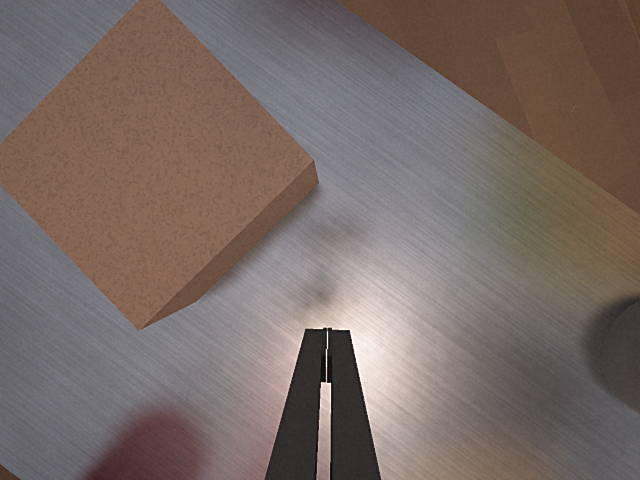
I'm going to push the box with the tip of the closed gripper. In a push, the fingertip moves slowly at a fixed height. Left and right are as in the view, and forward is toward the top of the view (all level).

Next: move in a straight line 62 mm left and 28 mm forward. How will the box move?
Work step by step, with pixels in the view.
The push goes from [327, 339] to [176, 270].
In the view, it goes mostly left.
The center of mass is at [177, 175]. Projected to the push's height, it's at [171, 172].
The push's line passes below the center of mass.
Pushing left, below the center of mass, turns it clockwise.
Answer: It slides, and turns clockwise by about 15° (seen from above).
